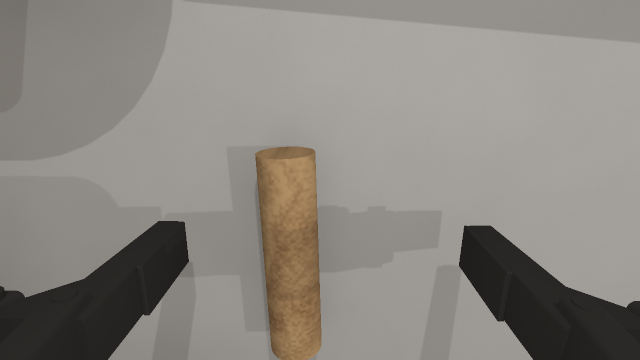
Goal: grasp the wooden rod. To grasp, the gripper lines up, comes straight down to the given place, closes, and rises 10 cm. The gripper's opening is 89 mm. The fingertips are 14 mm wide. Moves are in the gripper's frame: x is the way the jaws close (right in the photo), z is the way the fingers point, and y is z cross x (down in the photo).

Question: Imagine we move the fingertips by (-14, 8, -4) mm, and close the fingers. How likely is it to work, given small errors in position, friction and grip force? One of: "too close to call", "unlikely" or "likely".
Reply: unlikely

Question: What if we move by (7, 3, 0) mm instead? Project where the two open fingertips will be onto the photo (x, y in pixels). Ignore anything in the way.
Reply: (209, 249) and (481, 253)

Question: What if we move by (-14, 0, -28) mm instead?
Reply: (91, 290) and (446, 296)

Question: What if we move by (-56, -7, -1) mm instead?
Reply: (11, 218) and (288, 222)
